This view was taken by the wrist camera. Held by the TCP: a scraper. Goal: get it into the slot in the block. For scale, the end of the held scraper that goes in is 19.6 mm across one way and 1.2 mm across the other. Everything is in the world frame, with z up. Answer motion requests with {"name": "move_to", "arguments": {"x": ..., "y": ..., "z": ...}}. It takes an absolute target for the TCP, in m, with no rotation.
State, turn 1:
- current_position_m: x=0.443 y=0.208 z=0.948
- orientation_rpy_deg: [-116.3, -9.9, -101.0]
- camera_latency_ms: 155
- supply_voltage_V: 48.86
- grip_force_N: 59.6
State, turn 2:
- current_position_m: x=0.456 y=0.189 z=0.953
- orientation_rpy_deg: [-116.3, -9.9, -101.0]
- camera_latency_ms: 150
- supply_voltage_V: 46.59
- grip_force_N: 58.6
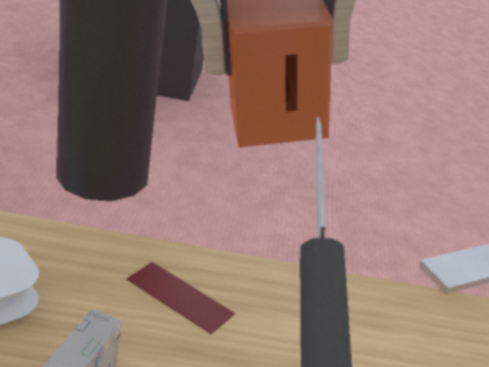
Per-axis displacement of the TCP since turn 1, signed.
x=0.013 y=-0.019 z=0.005

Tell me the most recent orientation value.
[-116.3, -9.9, -101.0]
